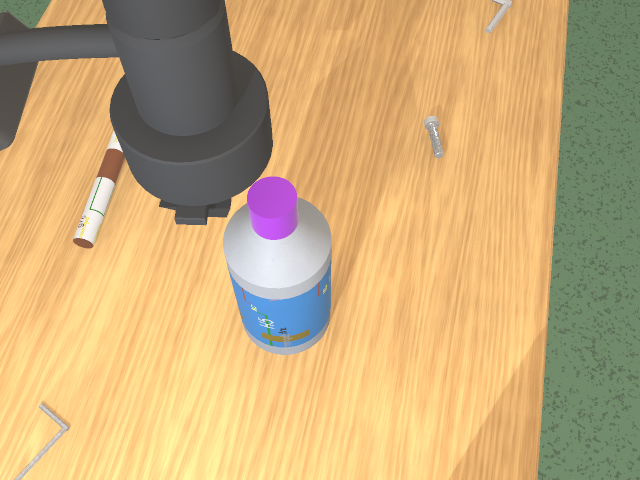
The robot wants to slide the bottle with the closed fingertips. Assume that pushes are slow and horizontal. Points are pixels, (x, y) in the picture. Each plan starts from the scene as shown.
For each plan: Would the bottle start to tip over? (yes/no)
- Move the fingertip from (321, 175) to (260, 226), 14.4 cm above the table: yes
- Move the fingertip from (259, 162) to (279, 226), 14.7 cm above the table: yes
